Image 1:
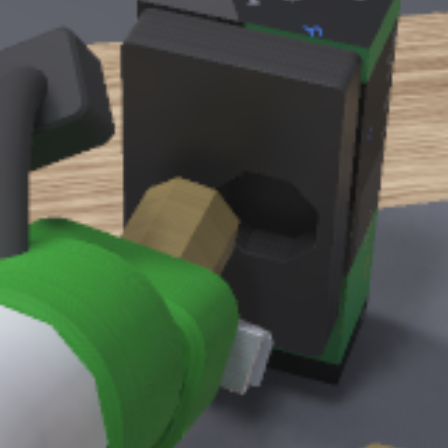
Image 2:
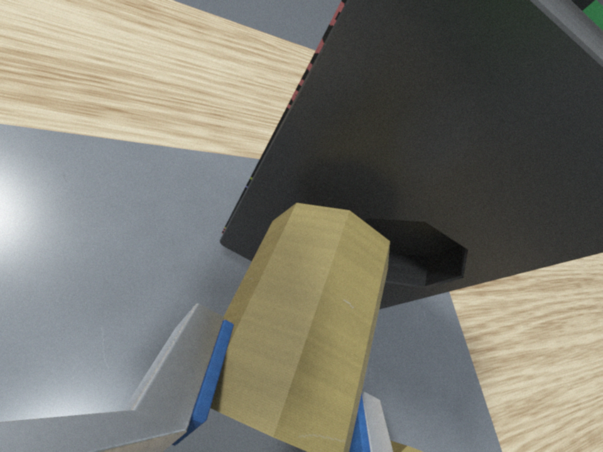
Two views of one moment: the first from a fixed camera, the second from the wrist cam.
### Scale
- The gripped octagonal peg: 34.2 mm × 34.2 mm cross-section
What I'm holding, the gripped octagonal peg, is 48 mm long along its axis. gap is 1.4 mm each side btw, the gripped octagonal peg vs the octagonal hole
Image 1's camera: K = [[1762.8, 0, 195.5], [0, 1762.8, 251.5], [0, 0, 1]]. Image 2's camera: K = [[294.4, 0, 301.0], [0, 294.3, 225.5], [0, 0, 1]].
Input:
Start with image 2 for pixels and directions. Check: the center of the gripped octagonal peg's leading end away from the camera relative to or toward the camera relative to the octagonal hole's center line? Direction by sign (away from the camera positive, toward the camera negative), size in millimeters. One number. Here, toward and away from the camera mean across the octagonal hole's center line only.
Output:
-12
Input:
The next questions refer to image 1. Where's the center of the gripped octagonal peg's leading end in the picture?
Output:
(190, 219)
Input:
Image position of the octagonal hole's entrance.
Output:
(265, 217)
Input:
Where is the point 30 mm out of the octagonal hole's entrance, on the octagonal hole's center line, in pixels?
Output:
(238, 272)
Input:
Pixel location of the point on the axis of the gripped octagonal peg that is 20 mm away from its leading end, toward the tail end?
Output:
(171, 255)
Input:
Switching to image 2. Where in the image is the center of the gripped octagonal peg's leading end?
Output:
(329, 244)
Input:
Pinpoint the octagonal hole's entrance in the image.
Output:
(399, 257)
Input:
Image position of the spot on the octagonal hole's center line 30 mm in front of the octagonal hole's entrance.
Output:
(383, 347)
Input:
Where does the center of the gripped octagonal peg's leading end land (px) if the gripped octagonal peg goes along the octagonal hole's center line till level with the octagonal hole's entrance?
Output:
(338, 220)
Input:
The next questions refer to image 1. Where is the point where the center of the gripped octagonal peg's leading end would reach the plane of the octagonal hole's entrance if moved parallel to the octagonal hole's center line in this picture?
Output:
(199, 202)
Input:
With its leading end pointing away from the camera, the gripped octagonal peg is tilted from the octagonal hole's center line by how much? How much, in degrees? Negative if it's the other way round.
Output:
-0.2
